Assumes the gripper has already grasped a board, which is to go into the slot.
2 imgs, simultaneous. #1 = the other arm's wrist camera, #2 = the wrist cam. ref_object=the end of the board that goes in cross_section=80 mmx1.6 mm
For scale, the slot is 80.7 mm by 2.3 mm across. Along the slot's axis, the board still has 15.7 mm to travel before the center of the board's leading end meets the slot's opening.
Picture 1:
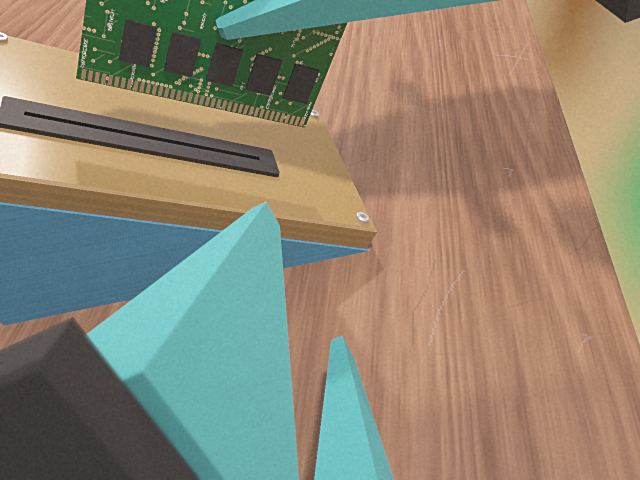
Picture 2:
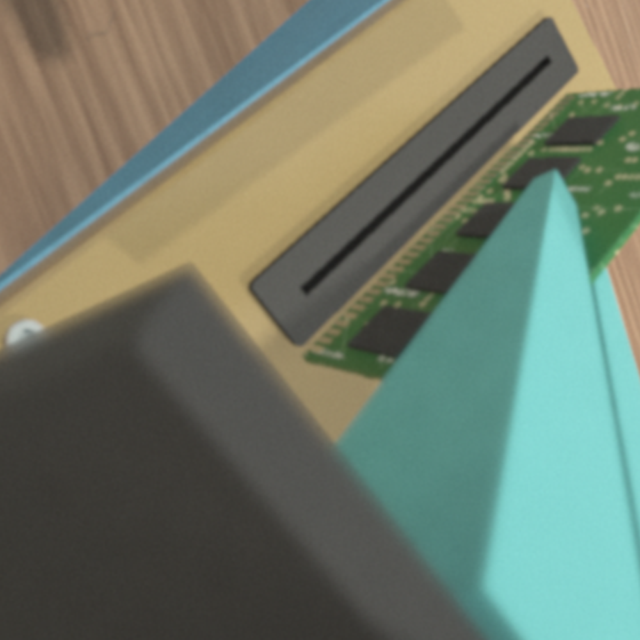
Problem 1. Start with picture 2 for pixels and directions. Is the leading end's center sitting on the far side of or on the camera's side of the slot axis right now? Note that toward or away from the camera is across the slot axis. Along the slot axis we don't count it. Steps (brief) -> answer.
Picture 2: leading end at (453, 209), slot at (441, 161)
Picture 1: leading end at (200, 104), slot at (152, 137)
Let g be the gap along the axis, d the offset away from picture 2's camera, and s the offset downward in picture 2
s ≈ 9.8 mm
In picture 2 it looks 2.1 mm out along the axis: 0.6 g + 0.8 d - 0.03 s = 2.1
In picture 1 it looks 12.3 mm across the axis (right is positive): -0.89 d + 0.46 s = 12.3
Solving: g = 15.7 mm, d = -8.8 mm
Answer: camera's side

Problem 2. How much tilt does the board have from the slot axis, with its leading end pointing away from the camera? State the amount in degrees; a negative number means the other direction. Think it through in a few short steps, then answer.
If it were straight, the board would be seen about 38° from end-on
It's seen about 40° from end-on
Its tail end leans 40 - 38 = 2° away from the camera, so its leading end points towards the camera
Answer: -2

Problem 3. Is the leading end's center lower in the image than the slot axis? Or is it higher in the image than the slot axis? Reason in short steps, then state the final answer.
Leading end at (453, 209), slot at (441, 161)
Gap along the axis ≈ 15.7 mm
Pushed straight in, it lands at (406, 207)
Its miss has a component of 47.0 px down in the image
Scale that way ≈ 4.79 px/mm
Offset = 47.0 / 4.79 = 9.8 mm
Answer: lower

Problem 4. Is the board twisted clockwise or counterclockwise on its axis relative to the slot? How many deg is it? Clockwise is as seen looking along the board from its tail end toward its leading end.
clockwise, 1 degree
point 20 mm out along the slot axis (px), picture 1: (166, 88)
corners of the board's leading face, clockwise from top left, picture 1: (82, 78), (299, 124), (300, 127), (82, 80)
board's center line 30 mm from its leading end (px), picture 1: (222, 22)
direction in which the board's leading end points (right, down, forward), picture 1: [-0.36, 0.74, 0.57]
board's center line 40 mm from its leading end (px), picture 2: (610, 216)
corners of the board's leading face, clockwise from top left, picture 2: (308, 347), (561, 97), (564, 103), (313, 354)
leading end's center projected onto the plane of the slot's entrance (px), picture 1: (188, 141)

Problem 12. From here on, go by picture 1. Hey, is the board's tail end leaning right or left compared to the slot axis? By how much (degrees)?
left, 2 degrees

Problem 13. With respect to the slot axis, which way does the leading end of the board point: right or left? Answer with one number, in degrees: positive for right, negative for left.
2
